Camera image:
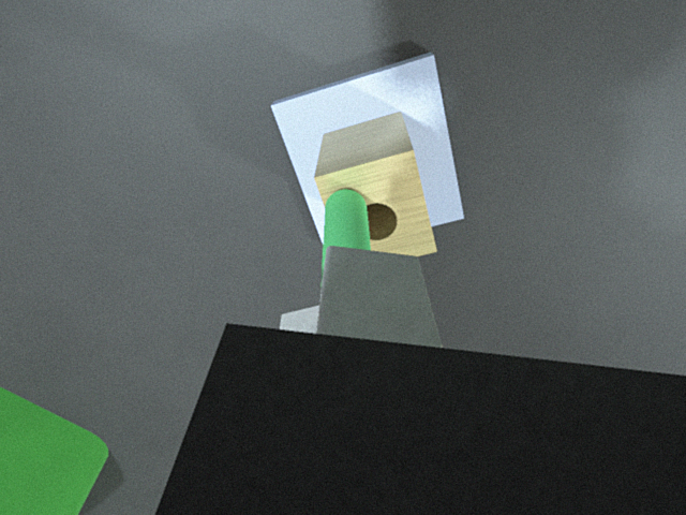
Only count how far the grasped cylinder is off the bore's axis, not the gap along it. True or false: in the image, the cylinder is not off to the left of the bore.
False
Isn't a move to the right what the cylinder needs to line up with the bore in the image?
Yes
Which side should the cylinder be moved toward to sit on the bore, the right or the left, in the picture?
right
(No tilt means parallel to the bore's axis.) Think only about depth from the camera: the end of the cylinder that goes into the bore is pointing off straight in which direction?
Toward the camera
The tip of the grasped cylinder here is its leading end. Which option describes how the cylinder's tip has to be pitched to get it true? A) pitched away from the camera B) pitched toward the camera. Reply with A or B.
A
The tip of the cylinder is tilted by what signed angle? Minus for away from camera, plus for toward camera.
+3°
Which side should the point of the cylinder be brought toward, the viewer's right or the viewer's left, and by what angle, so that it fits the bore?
The viewer's right, 2°
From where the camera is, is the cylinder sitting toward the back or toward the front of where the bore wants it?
front
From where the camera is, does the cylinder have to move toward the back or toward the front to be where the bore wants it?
back
